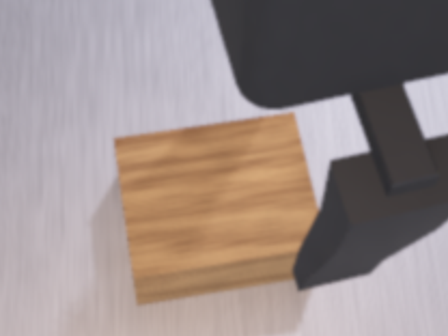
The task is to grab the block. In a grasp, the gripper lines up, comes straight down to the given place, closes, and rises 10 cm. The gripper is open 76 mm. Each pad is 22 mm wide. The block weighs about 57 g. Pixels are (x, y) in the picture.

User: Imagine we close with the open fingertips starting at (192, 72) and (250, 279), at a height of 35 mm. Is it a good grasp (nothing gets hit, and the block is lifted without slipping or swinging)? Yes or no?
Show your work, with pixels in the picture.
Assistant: Way in: clear.
Between the pads: nothing. They close 5 mm short of it.
Answer: No
